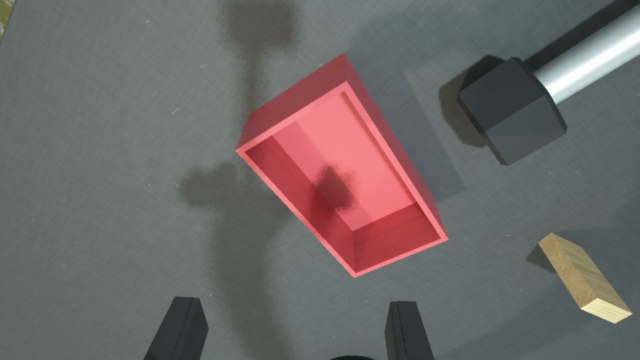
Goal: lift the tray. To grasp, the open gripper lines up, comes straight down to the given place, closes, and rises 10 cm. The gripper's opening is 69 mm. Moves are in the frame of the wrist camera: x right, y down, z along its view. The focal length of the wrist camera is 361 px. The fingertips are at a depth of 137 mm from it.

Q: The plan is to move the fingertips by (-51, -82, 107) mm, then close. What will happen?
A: It's held firmly, and lifts cleanly.

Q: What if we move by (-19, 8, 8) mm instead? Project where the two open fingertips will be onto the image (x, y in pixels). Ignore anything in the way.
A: (165, 326) and (336, 329)

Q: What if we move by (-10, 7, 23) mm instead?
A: (199, 310) and (355, 313)

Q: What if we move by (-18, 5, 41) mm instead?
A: (195, 291) and (335, 294)

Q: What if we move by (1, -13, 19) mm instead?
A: (222, 267) and (381, 270)
